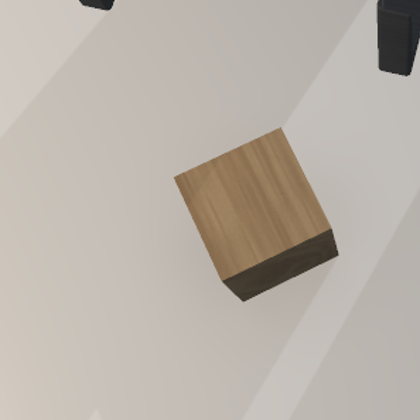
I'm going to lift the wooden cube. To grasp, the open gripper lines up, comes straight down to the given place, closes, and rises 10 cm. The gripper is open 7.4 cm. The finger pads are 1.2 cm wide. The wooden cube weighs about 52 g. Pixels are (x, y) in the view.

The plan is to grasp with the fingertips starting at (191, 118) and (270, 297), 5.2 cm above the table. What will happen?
The fingers miss it, and close on air.
